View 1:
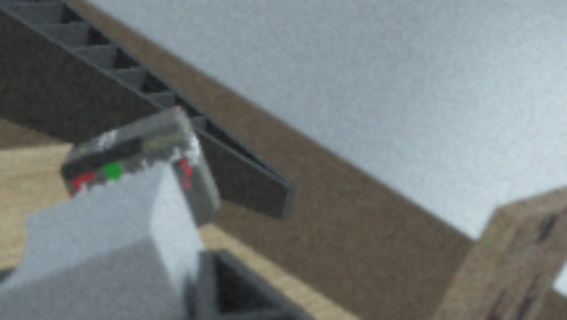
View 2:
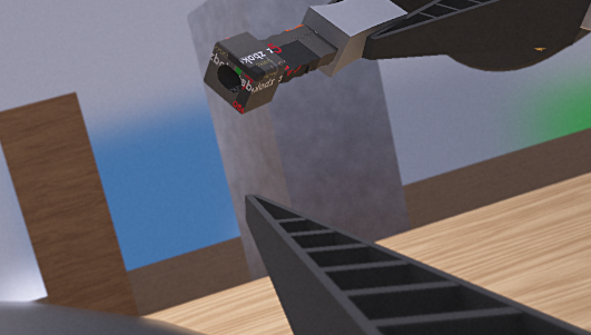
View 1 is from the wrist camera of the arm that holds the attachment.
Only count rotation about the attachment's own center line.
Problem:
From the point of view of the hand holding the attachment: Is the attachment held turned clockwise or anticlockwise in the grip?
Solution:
Anticlockwise
